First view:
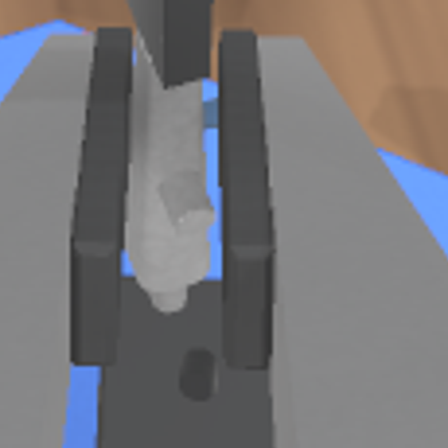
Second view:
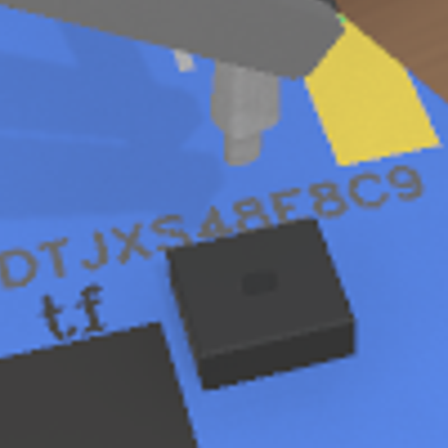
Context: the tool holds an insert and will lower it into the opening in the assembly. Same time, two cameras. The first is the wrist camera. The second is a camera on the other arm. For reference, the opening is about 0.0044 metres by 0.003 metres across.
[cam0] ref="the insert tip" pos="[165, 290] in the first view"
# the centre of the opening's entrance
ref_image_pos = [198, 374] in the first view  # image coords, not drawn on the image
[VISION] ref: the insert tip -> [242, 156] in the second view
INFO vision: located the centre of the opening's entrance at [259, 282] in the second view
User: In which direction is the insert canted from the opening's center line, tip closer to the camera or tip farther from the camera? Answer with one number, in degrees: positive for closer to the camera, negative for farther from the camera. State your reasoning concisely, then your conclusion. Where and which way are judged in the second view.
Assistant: If it were straight, the insert would be seen about 44° from end-on
It's seen about 48° from end-on
Its back end leans 48 - 44 = 4° farther from the camera, so its tip points closer to the camera
Answer: 4
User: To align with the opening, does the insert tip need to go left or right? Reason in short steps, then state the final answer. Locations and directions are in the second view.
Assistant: Tip at [242, 156], opening at [259, 282]
Gap along the axis ≈ 15.8 mm
Pushed straight in, it lands at [249, 259]
Its miss has a component of 8.1 px left
Scale that way ≈ 9.52 px/mm
Offset = 8.1 / 9.52 = 0.9 mm
Answer: Right
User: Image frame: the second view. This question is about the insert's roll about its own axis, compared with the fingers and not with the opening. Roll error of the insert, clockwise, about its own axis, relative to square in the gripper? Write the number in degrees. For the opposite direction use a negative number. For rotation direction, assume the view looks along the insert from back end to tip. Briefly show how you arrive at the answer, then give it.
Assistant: Across its tip, its midline runs from [226, 162] to [257, 149]
Square in the fingers, that would run from [223, 158] to [260, 153]
So it's rolled about 20° counterclockwise
Answer: -20
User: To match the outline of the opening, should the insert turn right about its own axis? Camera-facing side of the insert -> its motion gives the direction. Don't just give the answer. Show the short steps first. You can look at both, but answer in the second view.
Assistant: Across its tip, its midline runs from [226, 162] to [257, 149]
Matched to the opening, that would run from [223, 158] to [260, 153]
So it's rolled about 20° right
Answer: No
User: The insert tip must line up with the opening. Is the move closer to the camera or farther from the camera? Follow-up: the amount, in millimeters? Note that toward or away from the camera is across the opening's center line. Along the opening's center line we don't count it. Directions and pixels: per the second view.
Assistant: 3.3 mm closer
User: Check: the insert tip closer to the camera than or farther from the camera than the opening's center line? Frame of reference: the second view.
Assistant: Farther
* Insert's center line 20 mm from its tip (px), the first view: [167, 125]
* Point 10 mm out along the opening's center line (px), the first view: [207, 322]
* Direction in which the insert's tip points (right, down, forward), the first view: [-0.01, 0.60, 0.80]
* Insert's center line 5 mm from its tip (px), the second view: [244, 117]
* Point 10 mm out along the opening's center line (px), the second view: [255, 219]
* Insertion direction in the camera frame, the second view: [-0.04, 0.62, 0.78]
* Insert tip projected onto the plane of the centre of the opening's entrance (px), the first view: [154, 374]
